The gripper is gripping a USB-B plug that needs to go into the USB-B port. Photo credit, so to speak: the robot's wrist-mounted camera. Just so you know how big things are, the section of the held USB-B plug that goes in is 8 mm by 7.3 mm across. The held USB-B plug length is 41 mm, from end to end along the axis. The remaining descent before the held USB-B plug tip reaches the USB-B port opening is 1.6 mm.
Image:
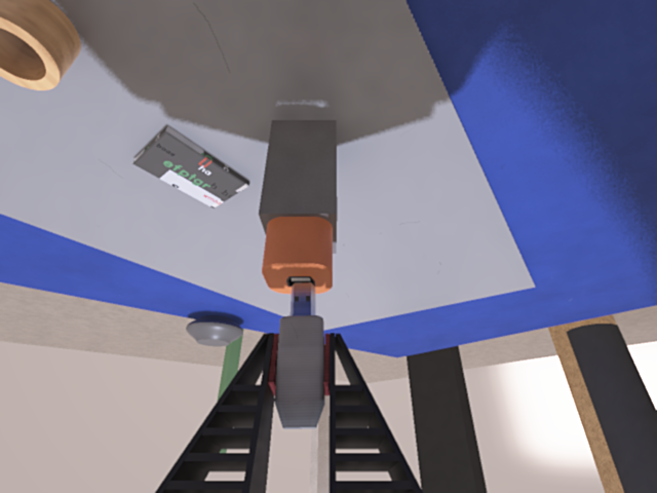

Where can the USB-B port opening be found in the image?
(300, 281)

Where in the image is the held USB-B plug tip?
(303, 287)

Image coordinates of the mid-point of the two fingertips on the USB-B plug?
(303, 341)

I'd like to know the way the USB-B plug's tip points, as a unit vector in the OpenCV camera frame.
[-0.02, -0.84, 0.54]

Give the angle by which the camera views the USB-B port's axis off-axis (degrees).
66.3°

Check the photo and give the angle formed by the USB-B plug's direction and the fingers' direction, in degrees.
8.9°

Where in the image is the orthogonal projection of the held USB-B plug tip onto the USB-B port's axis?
(300, 286)

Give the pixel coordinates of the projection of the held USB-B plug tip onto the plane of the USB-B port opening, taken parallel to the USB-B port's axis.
(303, 282)

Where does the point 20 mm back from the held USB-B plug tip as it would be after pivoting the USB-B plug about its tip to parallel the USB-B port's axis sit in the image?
(300, 348)

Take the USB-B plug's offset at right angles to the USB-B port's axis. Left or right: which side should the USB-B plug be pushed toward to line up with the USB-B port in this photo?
left

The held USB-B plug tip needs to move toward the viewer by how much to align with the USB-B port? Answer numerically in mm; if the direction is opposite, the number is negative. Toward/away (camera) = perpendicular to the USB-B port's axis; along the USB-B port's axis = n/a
0.8
